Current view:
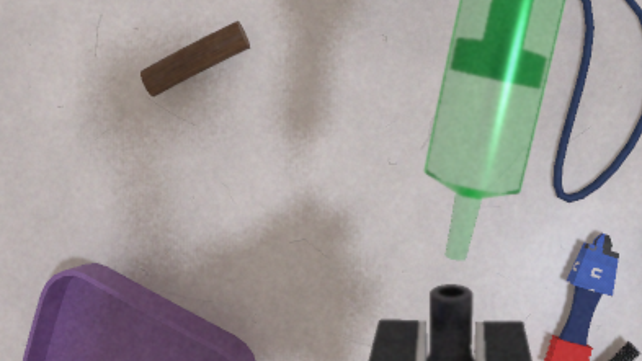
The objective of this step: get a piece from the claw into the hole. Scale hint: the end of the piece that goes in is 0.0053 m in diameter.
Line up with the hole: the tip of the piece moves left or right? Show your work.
Leading end at [455, 257], hole at [451, 292]
Gap along the axis ≈ 10.7 mm
Pushed straight in, it lands at [454, 305]
Its miss has a component of 3.6 px right
Scale that way ≈ 4.66 px/mm
Offset = 3.6 / 4.66 = 0.8 mm
Final answer: left

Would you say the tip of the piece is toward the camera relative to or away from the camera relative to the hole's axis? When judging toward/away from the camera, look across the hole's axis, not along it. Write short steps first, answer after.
Leading end at [455, 257], hole at [451, 292]
Gap along the axis ≈ 10.7 mm
Pushed straight in, it lands at [454, 305]
Its miss has a component of 12.9 px toward the camera
Scale that way ≈ 1.91 px/mm
Offset = 12.9 / 1.91 = 6.8 mm
Final answer: toward

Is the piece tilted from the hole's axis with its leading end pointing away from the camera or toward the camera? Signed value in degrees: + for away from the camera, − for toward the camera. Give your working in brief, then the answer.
If it were straight, the piece would be seen about 70° from end-on
It's seen about 74° from end-on
Its tail end leans 74 - 70 = 4° away from the camera, so its leading end points toward the camera
Final answer: -4
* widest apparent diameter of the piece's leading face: 21 px
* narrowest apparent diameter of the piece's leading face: 6 px
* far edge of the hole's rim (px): [451, 286]
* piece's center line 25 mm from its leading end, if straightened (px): [456, 133]
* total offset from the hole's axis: 6.8 mm
